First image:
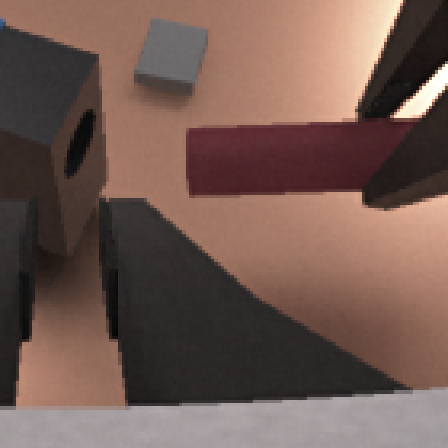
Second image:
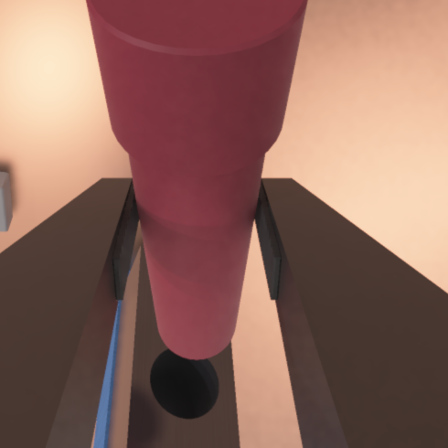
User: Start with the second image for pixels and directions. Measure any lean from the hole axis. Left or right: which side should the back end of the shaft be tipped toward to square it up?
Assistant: Right

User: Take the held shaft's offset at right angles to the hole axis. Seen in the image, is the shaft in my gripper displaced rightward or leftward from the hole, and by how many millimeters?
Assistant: Leftward, 7.9 mm

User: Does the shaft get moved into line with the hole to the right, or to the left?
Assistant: right

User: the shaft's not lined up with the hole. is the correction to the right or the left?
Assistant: to the right

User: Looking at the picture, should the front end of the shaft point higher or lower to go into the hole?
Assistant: lower

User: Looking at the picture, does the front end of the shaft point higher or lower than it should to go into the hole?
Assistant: higher

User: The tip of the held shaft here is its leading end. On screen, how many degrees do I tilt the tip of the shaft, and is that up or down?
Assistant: 10°, down

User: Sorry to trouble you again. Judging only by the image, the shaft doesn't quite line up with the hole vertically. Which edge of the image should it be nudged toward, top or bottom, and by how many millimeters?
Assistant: Bottom, 1.4 mm

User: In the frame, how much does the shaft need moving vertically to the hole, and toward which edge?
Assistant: 1.4 mm, toward the bottom edge
